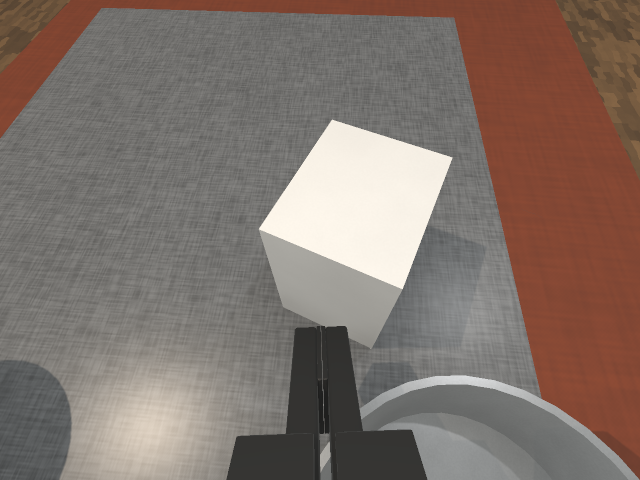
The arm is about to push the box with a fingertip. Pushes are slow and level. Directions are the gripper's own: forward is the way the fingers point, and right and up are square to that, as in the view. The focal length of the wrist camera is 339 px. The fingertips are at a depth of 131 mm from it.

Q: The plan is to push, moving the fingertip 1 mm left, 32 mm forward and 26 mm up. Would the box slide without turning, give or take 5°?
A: No.
